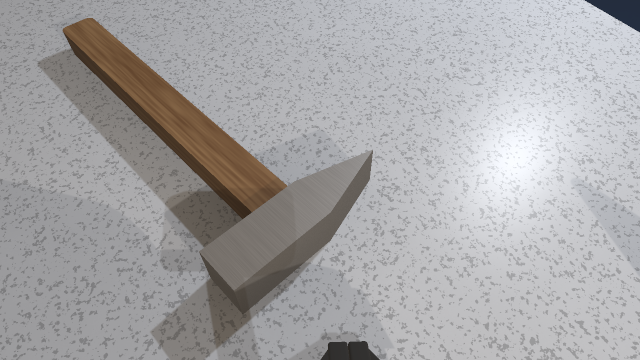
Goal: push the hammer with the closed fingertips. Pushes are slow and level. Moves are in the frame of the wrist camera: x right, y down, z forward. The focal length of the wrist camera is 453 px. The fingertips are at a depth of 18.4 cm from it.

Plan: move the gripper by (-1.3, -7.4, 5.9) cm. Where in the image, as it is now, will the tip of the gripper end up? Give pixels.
(317, 178)

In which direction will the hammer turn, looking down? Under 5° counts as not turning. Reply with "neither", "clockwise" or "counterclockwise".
counterclockwise

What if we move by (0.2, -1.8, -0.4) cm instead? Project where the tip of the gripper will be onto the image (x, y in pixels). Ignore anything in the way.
(353, 317)

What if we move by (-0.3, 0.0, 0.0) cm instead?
(340, 359)

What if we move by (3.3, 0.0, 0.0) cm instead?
(428, 359)
